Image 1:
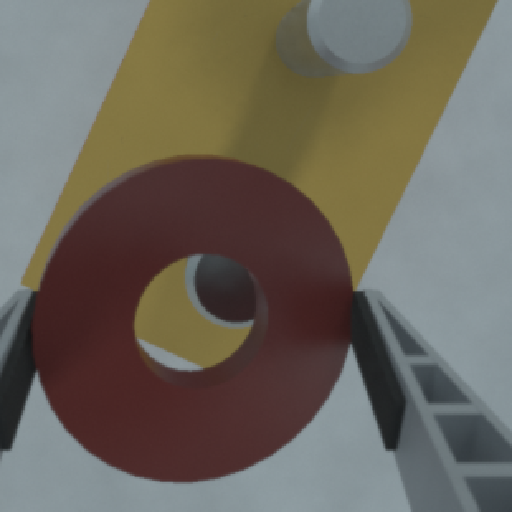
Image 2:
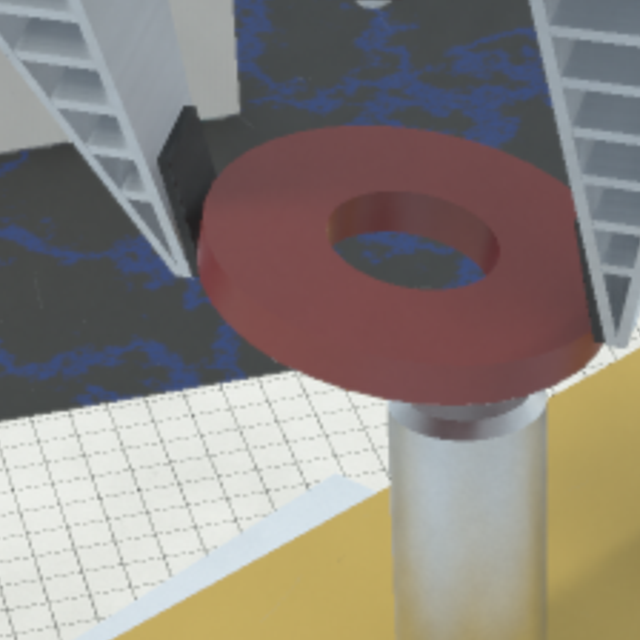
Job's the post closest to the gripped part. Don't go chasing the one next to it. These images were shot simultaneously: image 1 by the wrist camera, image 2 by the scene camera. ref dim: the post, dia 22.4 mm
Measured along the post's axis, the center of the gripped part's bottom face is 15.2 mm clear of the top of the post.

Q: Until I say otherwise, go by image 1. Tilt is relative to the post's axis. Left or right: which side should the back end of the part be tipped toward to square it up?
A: Left
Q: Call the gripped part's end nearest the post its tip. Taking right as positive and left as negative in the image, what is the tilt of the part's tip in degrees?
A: -12°
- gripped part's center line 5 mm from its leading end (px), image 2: [410, 250]
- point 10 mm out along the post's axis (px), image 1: [240, 298]
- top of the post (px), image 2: [466, 385]
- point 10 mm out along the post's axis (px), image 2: [465, 323]
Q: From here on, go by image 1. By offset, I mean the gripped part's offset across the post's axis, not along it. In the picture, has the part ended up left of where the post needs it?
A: Yes
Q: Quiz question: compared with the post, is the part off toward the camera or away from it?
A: Toward it
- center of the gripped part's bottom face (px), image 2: [404, 280]
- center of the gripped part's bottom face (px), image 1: [195, 307]
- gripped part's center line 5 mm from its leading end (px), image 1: [200, 317]
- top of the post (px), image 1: [236, 281]
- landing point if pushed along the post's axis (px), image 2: [407, 374]
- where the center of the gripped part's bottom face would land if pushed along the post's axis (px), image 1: [195, 280]
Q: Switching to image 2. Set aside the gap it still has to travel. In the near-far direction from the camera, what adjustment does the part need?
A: Move it nearer the camera.
